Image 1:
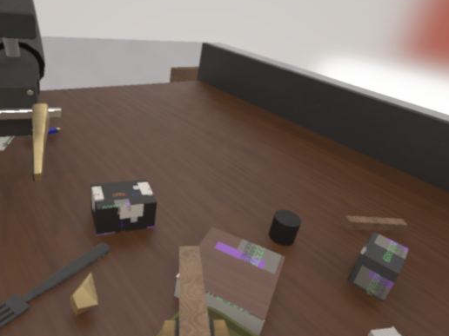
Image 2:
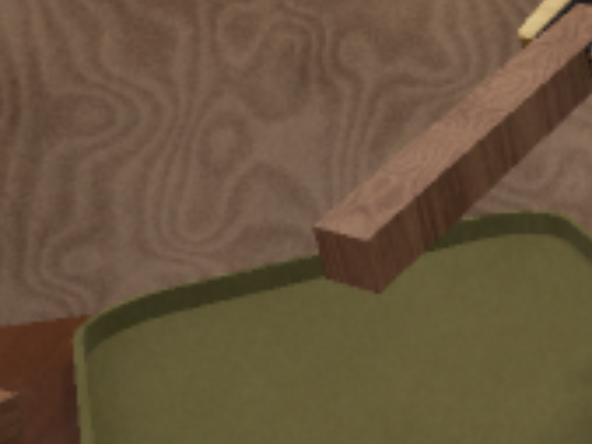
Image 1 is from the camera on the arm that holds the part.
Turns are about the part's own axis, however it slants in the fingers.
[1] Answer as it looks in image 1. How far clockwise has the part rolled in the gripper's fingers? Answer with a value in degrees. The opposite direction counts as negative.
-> 0
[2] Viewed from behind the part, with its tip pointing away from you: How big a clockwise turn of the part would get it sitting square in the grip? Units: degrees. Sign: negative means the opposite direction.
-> 0
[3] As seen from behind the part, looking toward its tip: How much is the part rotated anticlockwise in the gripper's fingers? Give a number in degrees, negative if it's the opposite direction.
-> 0
